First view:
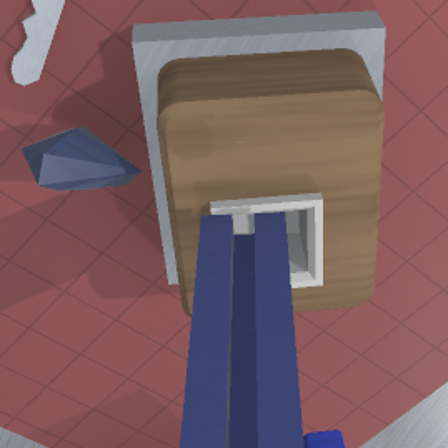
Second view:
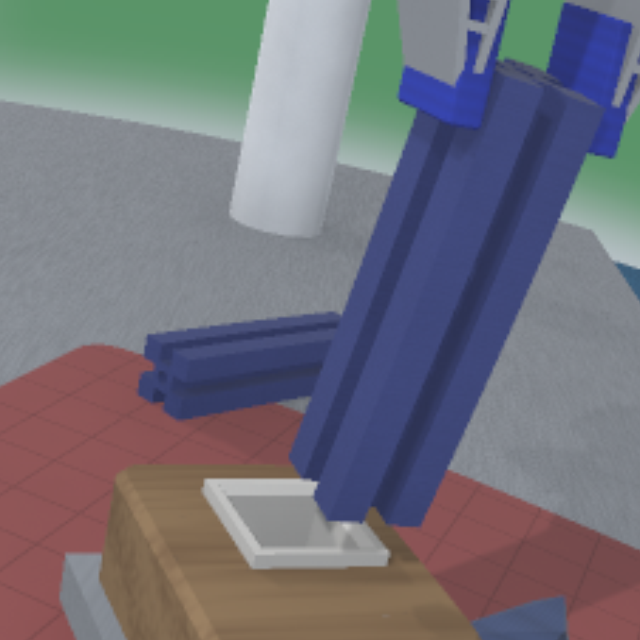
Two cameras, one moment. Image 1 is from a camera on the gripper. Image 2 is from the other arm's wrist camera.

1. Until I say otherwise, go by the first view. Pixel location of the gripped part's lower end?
x=245, y=249
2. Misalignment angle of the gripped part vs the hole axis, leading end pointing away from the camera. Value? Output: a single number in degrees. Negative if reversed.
6
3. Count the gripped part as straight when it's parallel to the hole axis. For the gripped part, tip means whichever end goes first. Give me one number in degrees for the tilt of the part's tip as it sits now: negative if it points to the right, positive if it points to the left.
-4°
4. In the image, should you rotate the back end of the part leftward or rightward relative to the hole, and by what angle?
Rightward, 4°
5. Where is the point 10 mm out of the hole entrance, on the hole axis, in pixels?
x=273, y=272
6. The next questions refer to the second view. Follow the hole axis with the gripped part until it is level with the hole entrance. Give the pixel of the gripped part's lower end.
x=341, y=535
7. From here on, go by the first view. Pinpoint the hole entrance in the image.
x=269, y=248
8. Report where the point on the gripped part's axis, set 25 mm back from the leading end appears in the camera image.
x=245, y=308
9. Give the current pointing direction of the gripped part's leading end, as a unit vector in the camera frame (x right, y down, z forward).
[-0.08, -0.55, 0.83]
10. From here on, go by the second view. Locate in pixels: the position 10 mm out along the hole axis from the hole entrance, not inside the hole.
x=307, y=469
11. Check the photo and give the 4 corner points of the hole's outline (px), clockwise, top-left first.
x=229, y=487, x=321, y=488, x=364, y=542, x=267, y=543
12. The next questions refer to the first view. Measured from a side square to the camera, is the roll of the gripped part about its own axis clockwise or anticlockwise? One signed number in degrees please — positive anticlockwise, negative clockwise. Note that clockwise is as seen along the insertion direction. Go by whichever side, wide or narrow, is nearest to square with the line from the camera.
4
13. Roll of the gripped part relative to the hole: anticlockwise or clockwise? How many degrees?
0 degrees
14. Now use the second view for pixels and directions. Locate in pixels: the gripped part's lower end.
x=353, y=491
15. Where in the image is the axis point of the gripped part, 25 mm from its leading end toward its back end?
x=401, y=378
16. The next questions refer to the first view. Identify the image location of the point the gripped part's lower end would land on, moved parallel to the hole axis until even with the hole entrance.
x=242, y=226
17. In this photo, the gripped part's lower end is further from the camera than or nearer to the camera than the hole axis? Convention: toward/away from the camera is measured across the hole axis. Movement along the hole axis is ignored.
Nearer
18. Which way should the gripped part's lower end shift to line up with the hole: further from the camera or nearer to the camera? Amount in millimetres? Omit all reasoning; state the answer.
Further, 8.2 mm
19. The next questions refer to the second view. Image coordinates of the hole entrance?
x=295, y=514
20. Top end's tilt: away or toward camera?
toward
